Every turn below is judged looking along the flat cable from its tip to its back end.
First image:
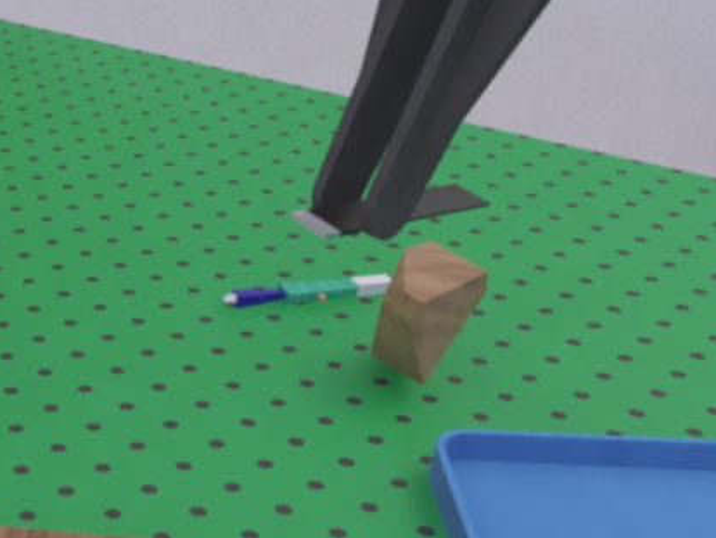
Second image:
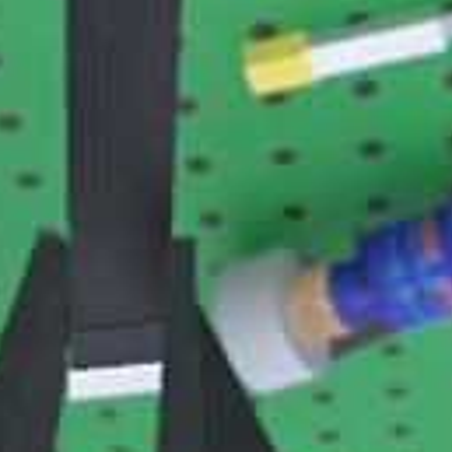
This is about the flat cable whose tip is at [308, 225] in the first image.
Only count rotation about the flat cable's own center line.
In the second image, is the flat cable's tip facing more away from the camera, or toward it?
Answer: Away
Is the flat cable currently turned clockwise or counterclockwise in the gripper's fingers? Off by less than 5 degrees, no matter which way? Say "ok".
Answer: Clockwise
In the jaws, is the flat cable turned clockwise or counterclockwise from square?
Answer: Clockwise
